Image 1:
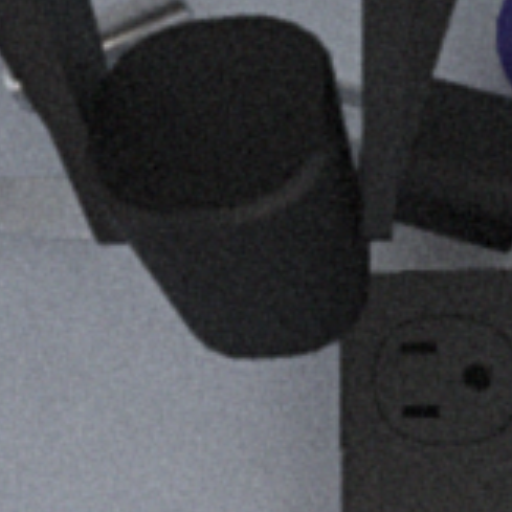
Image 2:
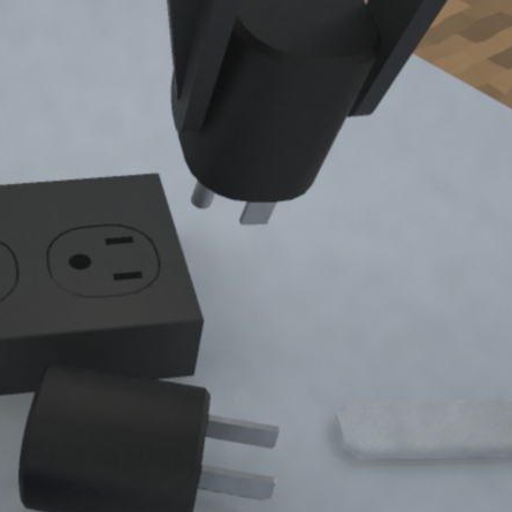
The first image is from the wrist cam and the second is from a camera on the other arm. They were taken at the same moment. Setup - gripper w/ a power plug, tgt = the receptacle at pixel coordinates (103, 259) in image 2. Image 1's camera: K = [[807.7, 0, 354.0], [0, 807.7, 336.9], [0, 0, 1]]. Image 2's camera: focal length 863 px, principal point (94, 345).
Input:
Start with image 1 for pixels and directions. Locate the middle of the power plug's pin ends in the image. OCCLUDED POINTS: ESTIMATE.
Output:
(296, 316)
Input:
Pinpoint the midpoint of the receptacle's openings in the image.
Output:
(446, 378)
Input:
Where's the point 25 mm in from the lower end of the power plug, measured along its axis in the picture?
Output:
(262, 236)
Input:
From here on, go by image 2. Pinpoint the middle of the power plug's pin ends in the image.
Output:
(224, 202)
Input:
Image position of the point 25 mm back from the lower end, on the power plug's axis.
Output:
(257, 119)
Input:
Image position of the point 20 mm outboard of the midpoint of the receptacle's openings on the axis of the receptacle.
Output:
(106, 197)
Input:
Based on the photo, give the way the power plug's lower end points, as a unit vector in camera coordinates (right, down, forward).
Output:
[-0.15, 0.55, 0.82]
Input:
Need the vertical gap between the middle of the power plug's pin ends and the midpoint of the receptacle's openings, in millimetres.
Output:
20.5
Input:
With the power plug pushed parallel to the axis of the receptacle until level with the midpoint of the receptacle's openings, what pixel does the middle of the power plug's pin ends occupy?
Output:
(213, 266)
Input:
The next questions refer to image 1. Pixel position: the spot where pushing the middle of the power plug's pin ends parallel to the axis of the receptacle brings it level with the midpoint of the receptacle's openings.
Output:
(306, 353)
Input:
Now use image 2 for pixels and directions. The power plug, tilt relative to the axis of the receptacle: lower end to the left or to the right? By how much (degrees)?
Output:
8 deg left
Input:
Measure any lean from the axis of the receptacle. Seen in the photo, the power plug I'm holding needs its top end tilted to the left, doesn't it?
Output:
Yes
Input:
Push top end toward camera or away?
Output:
away
